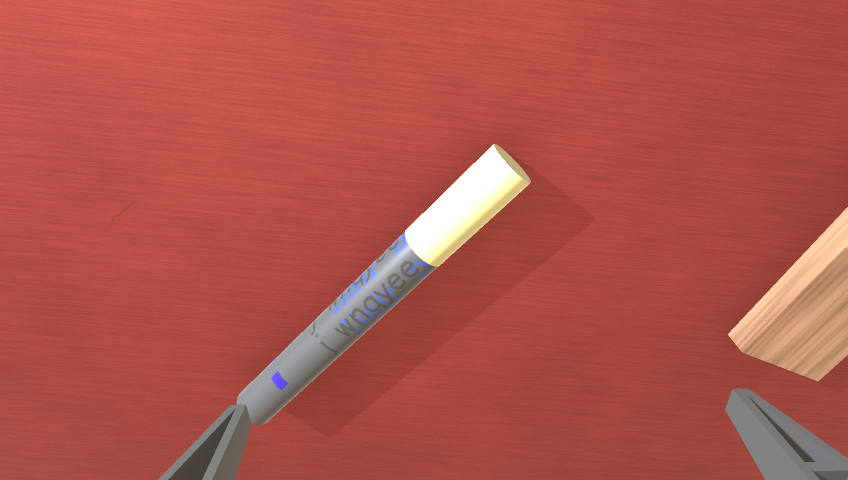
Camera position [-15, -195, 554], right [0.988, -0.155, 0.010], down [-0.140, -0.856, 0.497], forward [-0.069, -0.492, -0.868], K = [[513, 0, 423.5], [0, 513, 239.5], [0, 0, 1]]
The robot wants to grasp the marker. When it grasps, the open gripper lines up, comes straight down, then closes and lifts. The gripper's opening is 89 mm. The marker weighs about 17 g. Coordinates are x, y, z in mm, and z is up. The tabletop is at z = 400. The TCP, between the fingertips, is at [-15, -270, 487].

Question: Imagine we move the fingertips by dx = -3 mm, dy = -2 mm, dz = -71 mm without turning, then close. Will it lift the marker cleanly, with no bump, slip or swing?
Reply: No

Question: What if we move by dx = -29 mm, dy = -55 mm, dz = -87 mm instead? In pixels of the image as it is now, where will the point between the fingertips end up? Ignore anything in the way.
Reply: [399, 341]

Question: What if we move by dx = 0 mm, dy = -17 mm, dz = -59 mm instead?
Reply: [471, 294]

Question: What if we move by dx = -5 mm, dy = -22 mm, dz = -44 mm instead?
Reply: [459, 341]

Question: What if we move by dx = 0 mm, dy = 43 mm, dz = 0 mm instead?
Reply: [459, 199]

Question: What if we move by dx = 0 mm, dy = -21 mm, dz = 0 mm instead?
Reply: [497, 477]
